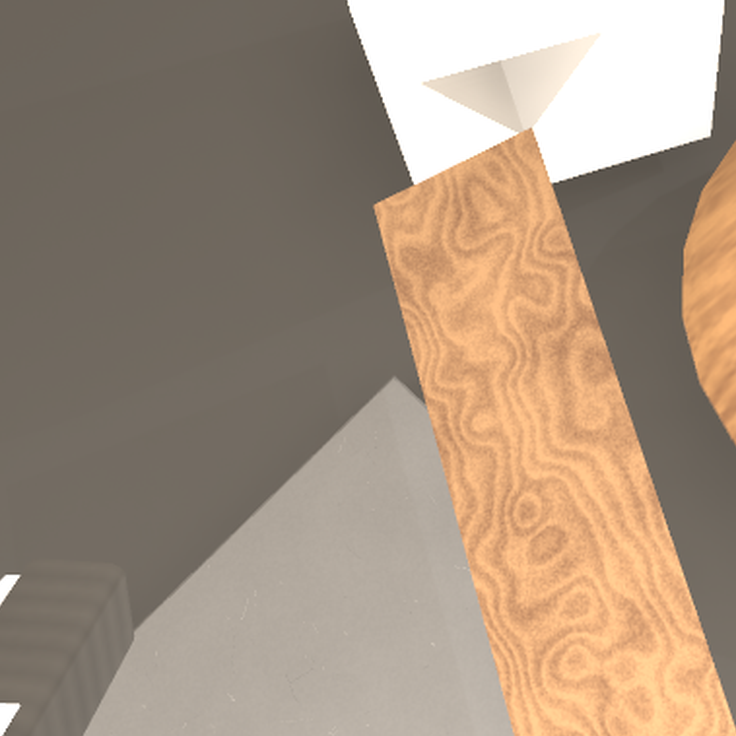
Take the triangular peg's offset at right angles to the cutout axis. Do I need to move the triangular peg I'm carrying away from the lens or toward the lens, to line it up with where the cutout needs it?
I need to move it toward the lens.
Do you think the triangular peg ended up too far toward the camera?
No
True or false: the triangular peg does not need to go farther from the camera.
True
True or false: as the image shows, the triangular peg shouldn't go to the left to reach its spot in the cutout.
True
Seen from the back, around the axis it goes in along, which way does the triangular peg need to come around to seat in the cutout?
Clockwise
